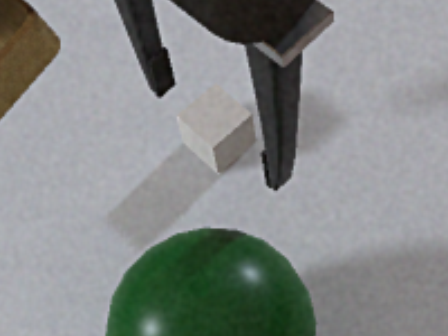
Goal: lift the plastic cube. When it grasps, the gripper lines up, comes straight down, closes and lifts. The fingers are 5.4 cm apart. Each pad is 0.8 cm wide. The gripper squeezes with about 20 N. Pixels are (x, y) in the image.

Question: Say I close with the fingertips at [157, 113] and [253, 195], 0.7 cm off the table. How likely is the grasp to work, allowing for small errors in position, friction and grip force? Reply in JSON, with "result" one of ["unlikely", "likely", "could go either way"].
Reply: {"result": "likely"}
